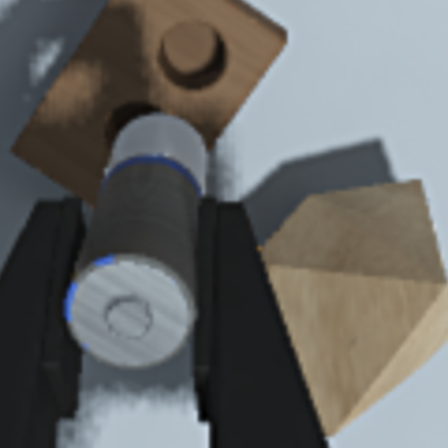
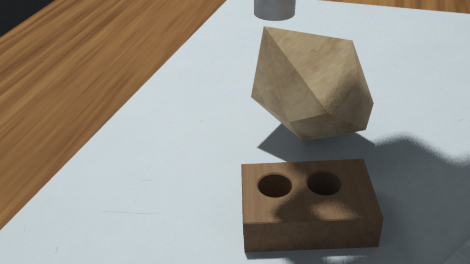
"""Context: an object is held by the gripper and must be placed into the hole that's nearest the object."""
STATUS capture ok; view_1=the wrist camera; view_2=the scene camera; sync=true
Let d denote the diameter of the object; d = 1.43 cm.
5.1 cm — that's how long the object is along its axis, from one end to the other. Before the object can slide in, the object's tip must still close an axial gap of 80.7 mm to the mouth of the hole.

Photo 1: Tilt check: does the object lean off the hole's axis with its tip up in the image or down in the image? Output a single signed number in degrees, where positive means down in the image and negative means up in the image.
-4

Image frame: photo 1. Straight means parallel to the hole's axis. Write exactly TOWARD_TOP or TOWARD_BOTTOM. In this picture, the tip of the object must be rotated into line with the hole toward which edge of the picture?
TOWARD_BOTTOM

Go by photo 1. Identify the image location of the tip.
(160, 158)

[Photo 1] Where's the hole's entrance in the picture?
(192, 57)

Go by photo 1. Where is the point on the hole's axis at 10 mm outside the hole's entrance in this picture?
(189, 65)

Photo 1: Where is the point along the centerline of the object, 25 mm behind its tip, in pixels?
(147, 224)

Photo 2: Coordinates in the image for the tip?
(274, 14)

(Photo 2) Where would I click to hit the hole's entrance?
(274, 184)

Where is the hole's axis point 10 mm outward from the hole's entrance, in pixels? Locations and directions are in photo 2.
(274, 167)

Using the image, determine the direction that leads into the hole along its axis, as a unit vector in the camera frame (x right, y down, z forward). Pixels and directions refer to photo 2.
[0.05, 0.80, 0.60]

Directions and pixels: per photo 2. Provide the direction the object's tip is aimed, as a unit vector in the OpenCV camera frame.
[0.01, 0.83, 0.55]

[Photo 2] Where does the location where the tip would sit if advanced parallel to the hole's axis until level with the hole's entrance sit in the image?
(275, 184)

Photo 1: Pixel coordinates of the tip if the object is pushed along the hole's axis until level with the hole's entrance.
(192, 57)
